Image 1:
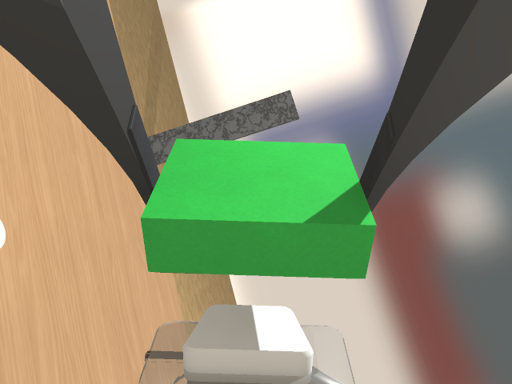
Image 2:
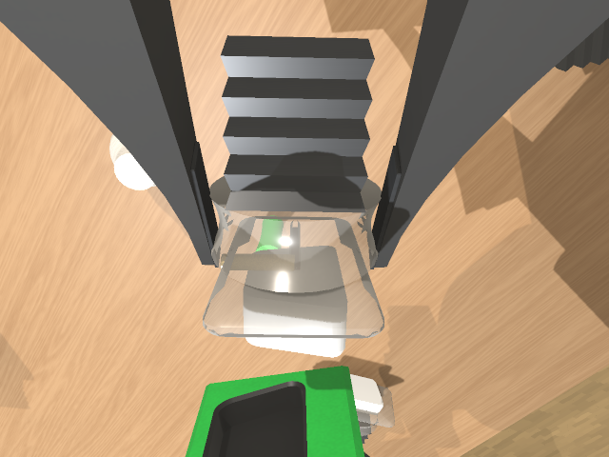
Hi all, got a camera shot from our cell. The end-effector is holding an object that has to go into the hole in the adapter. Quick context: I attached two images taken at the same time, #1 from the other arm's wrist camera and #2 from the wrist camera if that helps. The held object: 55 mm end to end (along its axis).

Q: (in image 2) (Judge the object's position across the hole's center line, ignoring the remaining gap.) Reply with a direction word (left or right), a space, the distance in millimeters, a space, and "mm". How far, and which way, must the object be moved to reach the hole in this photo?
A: left 13 mm

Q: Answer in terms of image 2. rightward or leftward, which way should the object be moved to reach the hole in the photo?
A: leftward

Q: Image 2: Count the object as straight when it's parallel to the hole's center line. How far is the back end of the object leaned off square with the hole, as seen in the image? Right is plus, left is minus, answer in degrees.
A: 9°

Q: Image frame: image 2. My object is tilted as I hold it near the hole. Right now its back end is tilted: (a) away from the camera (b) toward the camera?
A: b

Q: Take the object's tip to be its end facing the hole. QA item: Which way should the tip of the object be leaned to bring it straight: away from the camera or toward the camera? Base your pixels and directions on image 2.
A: The tip should be leaned 2° toward the camera.
